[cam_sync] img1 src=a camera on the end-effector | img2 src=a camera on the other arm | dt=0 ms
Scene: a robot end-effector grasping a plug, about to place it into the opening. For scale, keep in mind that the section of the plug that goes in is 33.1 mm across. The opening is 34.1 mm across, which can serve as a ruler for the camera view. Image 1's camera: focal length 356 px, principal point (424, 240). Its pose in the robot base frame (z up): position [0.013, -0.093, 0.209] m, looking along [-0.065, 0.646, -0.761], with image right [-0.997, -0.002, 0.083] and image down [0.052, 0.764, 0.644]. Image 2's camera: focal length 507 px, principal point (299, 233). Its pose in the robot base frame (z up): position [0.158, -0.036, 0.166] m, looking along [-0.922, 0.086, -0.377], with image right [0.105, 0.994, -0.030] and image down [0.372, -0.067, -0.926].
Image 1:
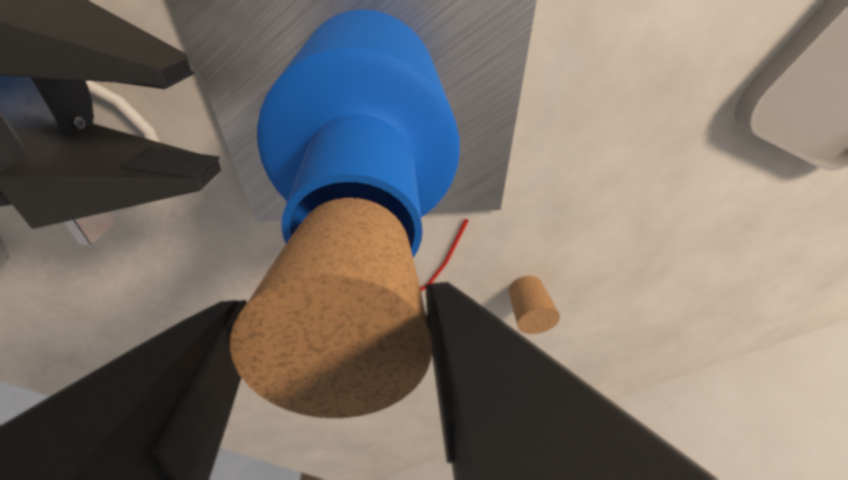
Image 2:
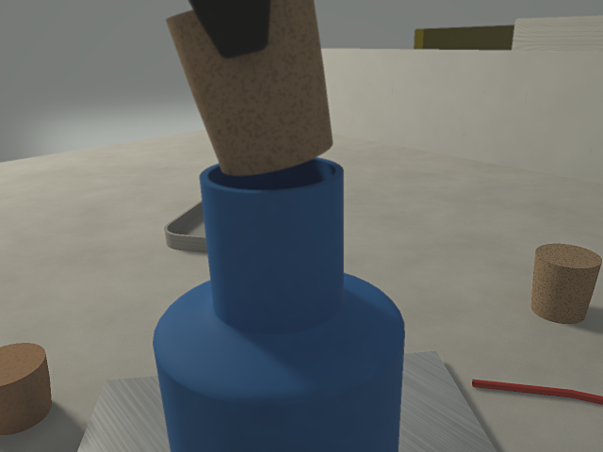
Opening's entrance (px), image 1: (353, 235)
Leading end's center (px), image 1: (353, 249)
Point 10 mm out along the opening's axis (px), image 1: (351, 259)
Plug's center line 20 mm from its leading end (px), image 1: (345, 295)
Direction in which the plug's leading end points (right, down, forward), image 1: [-0.09, -0.48, 0.87]
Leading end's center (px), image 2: (277, 155)
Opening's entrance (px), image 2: (271, 171)
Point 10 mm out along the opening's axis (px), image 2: (269, 133)
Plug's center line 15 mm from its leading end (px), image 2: (262, 98)
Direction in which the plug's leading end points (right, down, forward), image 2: [0.22, 0.90, 0.38]
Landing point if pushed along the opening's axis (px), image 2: (277, 171)
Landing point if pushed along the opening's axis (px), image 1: (354, 239)
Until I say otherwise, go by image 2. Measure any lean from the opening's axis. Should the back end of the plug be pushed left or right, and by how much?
Right, 11°
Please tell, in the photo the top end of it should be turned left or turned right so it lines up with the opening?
right
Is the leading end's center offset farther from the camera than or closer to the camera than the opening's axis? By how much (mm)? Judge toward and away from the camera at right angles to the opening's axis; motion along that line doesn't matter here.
0 mm
